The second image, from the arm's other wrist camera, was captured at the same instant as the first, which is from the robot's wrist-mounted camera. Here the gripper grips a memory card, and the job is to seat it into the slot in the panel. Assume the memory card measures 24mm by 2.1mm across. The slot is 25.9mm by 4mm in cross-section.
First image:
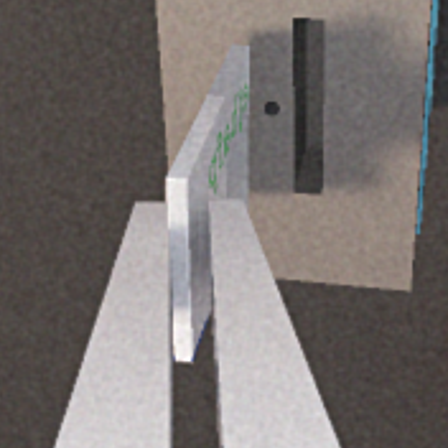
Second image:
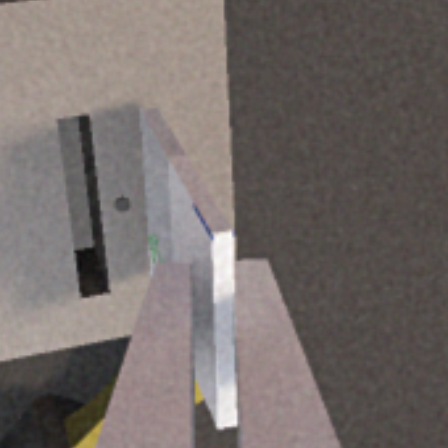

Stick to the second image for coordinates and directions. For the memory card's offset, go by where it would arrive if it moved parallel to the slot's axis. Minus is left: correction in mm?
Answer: -8.6 mm
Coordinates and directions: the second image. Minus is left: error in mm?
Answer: 8.6 mm
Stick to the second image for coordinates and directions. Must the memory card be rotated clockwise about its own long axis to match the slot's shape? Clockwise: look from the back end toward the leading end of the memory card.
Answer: No
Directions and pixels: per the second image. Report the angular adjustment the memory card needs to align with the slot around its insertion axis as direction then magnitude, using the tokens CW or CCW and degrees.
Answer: CCW 1.5
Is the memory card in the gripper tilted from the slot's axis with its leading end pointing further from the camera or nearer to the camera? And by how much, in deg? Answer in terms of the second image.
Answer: Nearer, 0.2 degrees
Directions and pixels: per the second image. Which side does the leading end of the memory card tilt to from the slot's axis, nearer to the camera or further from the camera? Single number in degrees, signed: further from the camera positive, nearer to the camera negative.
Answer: -0.2
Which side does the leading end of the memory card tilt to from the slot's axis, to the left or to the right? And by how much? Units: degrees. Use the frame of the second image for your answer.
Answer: Left, 0.7 degrees
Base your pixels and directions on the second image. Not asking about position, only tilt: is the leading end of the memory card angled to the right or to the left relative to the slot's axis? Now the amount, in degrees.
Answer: Left, 0.7 degrees
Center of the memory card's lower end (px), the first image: (241, 128)
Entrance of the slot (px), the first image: (308, 110)
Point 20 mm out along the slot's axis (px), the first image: (284, 193)
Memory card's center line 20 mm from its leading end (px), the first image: (205, 213)
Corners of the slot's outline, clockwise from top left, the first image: (293, 17), (325, 19), (322, 195), (293, 193)
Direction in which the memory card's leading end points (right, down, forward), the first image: [0.20, -0.52, 0.83]
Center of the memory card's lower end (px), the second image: (153, 196)
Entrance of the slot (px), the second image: (84, 210)
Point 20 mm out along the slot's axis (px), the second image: (114, 291)
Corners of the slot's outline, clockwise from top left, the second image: (56, 118), (89, 113), (110, 293), (80, 298)
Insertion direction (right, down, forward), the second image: [-0.30, -0.47, 0.83]
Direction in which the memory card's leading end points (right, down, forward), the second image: [-0.31, -0.47, 0.83]
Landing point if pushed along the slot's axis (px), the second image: (148, 186)
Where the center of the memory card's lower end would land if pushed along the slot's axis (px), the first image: (245, 118)
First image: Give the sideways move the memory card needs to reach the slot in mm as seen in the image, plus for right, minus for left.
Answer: +7.5 mm
